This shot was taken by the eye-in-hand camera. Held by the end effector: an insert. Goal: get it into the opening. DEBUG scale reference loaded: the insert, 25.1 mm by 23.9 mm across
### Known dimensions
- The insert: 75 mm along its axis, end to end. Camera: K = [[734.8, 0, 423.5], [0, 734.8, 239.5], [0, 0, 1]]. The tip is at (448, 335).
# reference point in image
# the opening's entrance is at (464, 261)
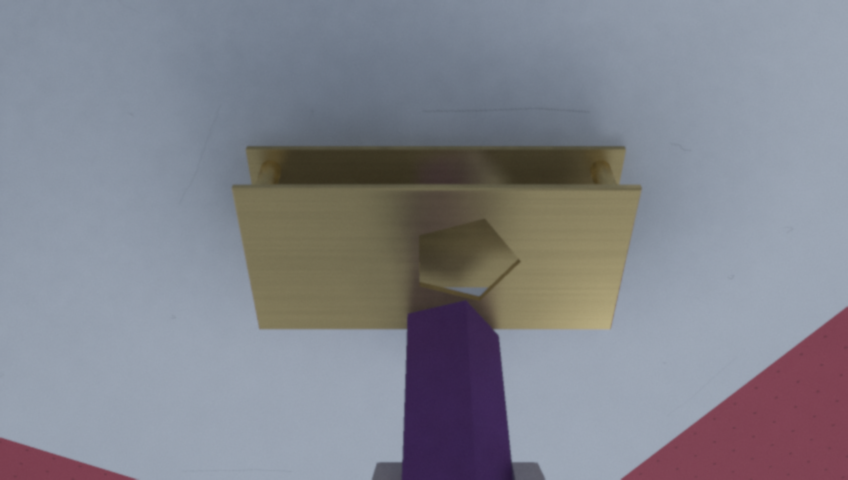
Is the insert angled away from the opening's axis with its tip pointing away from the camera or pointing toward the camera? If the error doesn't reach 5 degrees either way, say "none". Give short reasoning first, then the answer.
If it were straight, the insert would be seen about 46° from end-on
It's seen about 46° from end-on
Its tail end leans 46 - 46 = 0°
Answer: none
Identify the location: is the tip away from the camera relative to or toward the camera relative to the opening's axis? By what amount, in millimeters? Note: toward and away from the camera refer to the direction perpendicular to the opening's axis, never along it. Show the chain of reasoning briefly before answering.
Tip at (448, 335), opening at (464, 261)
Gap along the axis ≈ 0.2 mm
Pushed straight in, it lands at (448, 334)
Its miss has a component of 72.3 px away from the camera
Scale that way ≈ 2.93 px/mm
Offset = 72.3 / 2.93 = 24.7 mm
Answer: 24.7 mm away
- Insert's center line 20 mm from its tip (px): (450, 395)
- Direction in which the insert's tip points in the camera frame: [0.01, -0.62, 0.79]
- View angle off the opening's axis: 40 degrees
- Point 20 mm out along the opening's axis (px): (468, 320)
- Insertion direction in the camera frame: [0.00, -0.62, 0.79]
